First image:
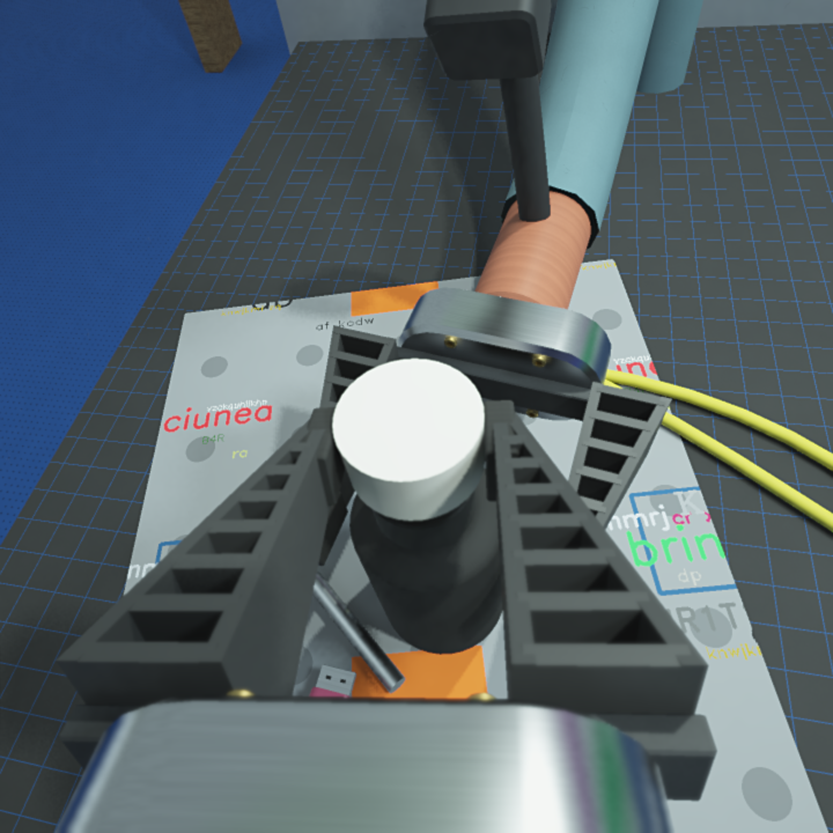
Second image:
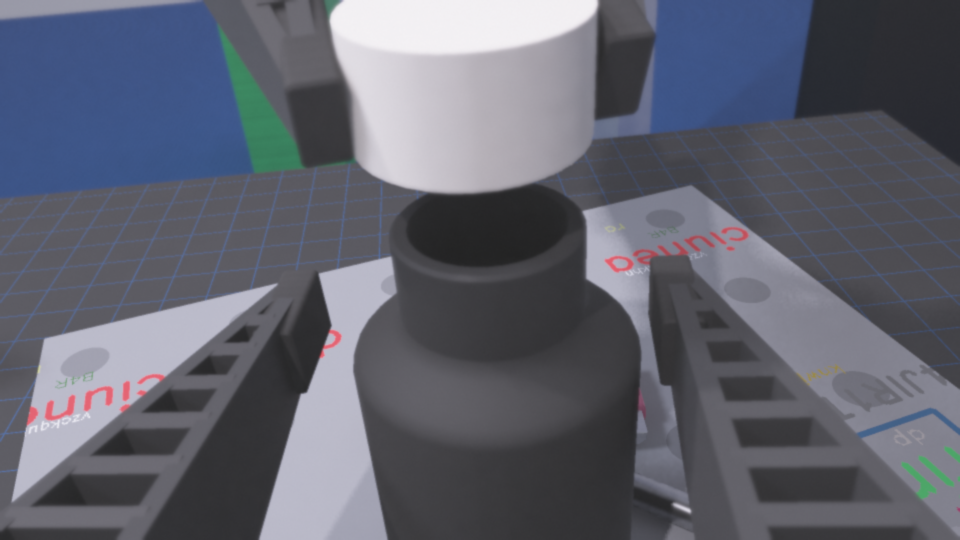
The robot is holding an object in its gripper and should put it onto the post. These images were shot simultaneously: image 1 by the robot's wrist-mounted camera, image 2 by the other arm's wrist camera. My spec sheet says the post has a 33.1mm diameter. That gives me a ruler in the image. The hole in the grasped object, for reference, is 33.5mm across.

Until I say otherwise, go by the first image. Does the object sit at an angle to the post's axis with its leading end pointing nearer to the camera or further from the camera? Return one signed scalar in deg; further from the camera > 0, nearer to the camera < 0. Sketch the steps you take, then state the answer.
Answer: If it were straight, the object would be seen about 31° from end-on
It's seen about 33° from end-on
Its rear end leans 33 - 31 = 2° further from the camera, so its leading end points nearer to the camera
=> -2
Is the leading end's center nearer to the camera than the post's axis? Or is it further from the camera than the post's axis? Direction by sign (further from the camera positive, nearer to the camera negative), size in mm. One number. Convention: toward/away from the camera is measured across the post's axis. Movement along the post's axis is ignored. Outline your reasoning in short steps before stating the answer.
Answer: The first image: leading end at [416, 459], post at [419, 477]
The second image: leading end at [472, 134], post at [486, 222]
Let g be the gap along the axis, d the offset away from the first image's camera, and s the offset to the right in the first image
s ≈ 0.3 mm
In the first image it looks 5.1 mm out along the axis: 0.49 g + 0.87 d = 5.1
In the second image it looks 14.2 mm out along the axis: 0.87 g - 0.45 d - 0.21 s = 14.2
Solving: g = 15.0 mm, d = -2.6 mm
=> -2.6
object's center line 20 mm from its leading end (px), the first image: [407, 416]
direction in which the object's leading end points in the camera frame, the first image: [0.11, 0.60, 0.79]
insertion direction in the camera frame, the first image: [0.11, 0.58, 0.81]
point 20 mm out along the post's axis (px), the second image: [478, 109]
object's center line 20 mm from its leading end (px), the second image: [463, 7]
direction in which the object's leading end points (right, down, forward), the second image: [0.06, 0.81, 0.58]
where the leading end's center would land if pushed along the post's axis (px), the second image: [478, 216]
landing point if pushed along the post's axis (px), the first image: [421, 484]
